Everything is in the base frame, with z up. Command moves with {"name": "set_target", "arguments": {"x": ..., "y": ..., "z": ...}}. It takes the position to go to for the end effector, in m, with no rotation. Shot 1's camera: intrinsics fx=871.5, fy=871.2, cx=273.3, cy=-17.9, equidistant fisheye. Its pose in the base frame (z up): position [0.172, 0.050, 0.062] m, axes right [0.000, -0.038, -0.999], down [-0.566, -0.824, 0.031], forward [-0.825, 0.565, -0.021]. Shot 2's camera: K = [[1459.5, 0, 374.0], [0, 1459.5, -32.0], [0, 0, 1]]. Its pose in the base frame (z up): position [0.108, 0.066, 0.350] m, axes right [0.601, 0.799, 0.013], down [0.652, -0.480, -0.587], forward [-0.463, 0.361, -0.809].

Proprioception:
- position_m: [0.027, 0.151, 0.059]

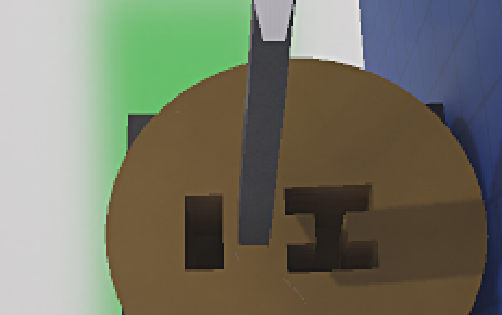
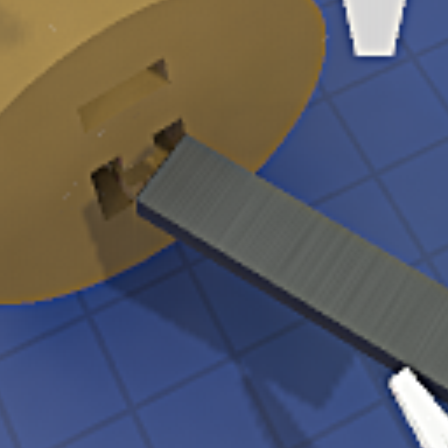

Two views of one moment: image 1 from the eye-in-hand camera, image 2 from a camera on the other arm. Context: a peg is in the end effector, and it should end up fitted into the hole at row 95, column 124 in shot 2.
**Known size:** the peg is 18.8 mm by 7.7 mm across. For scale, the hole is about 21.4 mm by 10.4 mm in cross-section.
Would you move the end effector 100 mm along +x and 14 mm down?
{"name": "set_target", "arguments": {"x": 0.127, "y": 0.151, "z": 0.045}}
